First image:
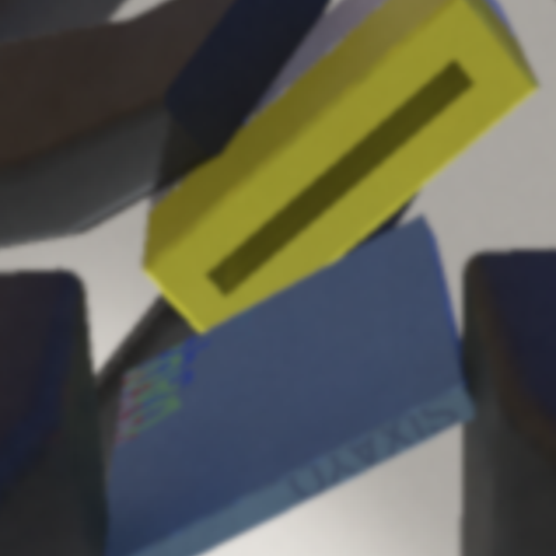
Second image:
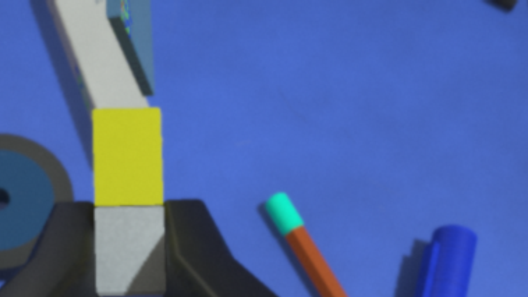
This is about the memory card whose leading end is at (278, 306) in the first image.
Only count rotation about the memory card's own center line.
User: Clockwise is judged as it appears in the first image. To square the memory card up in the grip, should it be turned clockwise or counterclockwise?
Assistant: clockwise
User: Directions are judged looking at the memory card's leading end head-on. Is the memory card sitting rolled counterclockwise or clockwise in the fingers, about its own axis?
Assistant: clockwise
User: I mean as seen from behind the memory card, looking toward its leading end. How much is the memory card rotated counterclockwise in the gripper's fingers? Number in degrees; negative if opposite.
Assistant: 27
